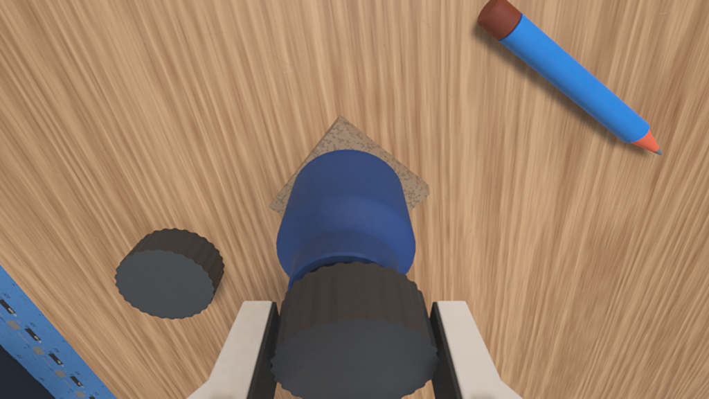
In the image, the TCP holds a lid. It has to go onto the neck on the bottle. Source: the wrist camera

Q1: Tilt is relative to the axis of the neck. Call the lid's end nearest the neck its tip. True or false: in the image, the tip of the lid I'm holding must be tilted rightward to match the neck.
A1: True
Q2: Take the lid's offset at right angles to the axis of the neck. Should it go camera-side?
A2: No.
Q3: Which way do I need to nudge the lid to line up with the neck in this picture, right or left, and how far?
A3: Left, 3.5 mm
